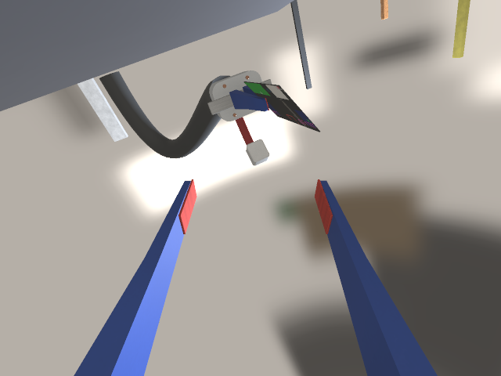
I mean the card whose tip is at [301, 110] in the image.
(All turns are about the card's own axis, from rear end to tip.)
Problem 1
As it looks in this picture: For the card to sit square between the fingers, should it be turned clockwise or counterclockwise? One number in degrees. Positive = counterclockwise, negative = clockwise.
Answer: -30
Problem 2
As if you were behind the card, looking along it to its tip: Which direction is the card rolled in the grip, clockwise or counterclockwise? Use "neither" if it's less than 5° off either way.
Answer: Clockwise
